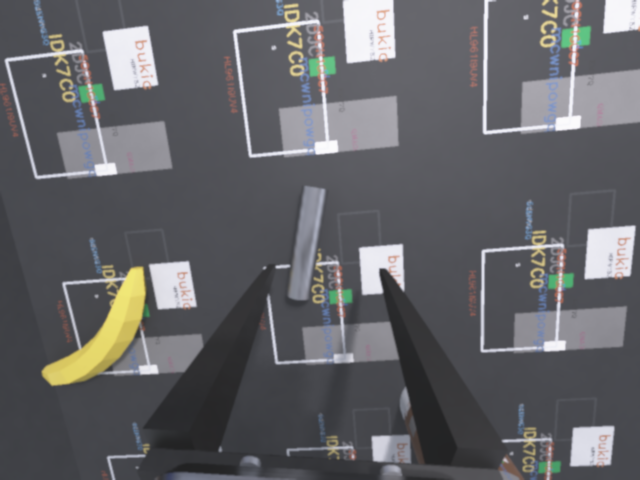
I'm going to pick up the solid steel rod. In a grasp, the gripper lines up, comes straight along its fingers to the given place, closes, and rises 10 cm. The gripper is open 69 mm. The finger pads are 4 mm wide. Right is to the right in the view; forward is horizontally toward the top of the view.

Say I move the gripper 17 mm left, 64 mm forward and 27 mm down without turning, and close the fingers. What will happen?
The fingers miss it, and close on air.

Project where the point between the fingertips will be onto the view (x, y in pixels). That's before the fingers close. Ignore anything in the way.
[304, 174]

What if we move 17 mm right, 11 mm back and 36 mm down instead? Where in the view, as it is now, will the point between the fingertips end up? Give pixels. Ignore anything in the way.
[348, 269]

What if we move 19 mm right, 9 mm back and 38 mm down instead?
[350, 266]

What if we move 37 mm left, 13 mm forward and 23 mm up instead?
[263, 256]
